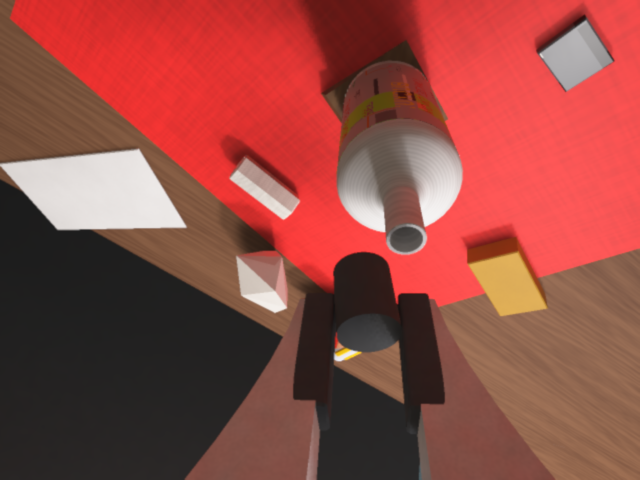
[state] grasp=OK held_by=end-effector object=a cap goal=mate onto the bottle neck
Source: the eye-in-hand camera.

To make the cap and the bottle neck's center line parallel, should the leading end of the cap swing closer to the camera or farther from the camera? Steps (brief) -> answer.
If it were straight, the cap would be seen about 43° from end-on
It's seen about 47° from end-on
Its back end leans 47 - 43 = 4° farther from the camera, so its leading end points closer to the camera
Final answer: Farther
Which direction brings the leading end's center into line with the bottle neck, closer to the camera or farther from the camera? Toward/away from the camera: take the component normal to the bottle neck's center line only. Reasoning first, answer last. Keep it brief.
Leading end at (361, 271), bottle neck at (406, 239)
Gap along the axis ≈ 4.5 mm
Pushed straight on, it lands at (361, 260)
Its miss has a component of 17.5 px farther from the camera
Scale that way ≈ 2.88 px/mm
Offset = 17.5 / 2.88 = 6.1 mm
Final answer: Closer
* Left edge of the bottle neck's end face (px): (386, 241)
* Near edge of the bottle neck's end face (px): (405, 223)
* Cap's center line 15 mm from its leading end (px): (367, 317)
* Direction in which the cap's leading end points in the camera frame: [-0.01, -0.66, 0.75]
